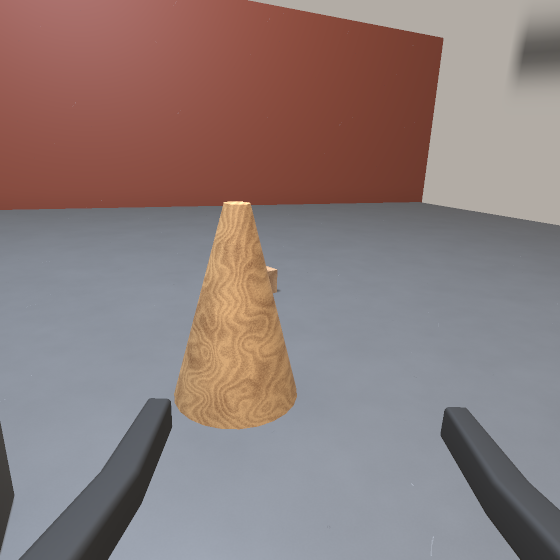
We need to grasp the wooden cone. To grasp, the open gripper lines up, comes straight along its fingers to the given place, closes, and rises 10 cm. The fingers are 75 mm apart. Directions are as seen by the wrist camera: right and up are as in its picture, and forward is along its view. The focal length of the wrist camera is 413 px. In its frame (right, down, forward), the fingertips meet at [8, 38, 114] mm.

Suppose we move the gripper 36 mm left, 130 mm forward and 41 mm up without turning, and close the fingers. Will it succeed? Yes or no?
Yes

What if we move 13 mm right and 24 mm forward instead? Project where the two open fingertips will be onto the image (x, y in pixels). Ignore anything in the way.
[228, 390] and [451, 397]

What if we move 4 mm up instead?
[171, 400] and [442, 408]
